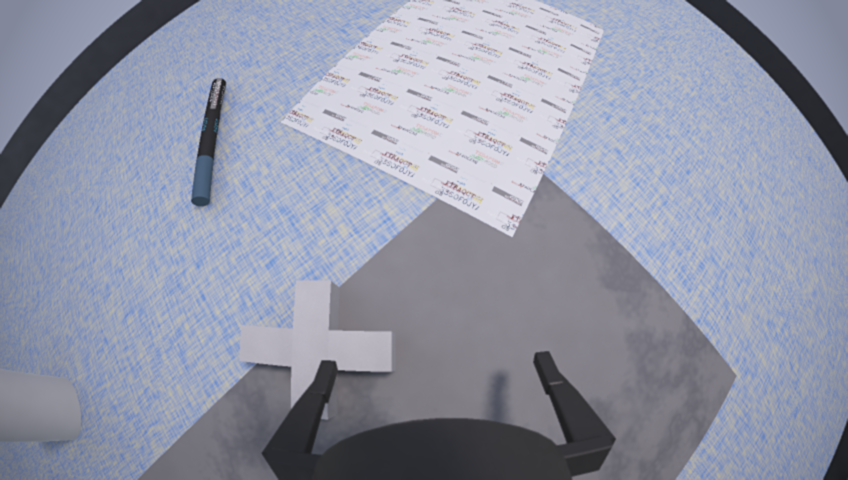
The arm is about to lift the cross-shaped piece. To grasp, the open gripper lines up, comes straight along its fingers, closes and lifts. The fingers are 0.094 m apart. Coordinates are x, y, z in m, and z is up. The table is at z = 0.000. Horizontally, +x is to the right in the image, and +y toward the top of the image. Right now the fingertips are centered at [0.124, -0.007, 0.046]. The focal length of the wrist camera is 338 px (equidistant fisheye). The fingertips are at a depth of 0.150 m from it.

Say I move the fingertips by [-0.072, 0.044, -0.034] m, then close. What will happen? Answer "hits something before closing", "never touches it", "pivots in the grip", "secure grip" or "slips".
secure grip

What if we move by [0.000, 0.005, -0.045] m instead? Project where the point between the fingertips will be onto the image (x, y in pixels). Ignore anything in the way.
[435, 355]

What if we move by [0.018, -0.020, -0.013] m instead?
[471, 402]
